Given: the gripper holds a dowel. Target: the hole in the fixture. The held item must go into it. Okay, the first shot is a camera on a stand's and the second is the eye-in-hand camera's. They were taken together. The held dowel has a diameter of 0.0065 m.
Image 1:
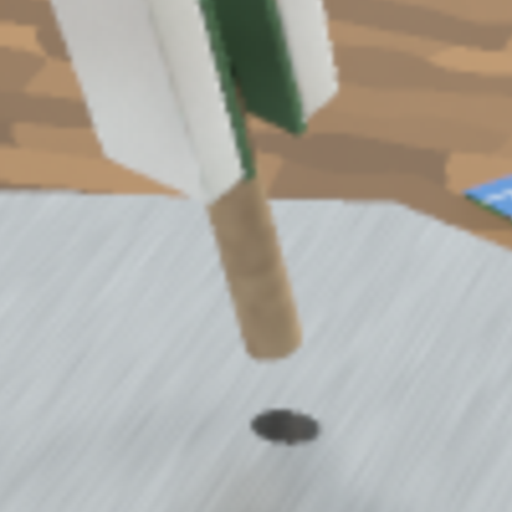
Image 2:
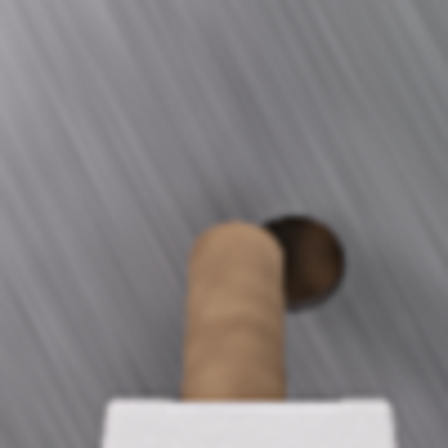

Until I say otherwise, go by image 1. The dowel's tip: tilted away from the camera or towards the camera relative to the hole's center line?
away
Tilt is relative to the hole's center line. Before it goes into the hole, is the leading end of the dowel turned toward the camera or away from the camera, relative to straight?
away
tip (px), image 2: [235, 260]
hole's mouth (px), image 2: [293, 264]
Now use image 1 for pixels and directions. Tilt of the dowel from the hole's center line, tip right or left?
right
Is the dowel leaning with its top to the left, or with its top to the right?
Top to the left
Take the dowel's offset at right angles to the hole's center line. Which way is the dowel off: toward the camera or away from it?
Away from the camera, 4 mm.
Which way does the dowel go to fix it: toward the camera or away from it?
Toward the camera, 4 mm.
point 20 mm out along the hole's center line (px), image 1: [300, 259]
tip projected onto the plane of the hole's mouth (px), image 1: [267, 407]
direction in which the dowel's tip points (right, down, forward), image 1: [0.21, 0.63, 0.75]
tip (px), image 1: [273, 340]
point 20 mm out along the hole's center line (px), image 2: [304, 315]
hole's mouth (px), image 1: [285, 427]
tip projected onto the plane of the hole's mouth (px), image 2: [235, 241]
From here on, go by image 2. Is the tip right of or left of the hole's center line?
left
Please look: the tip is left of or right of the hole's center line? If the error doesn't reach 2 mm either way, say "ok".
left
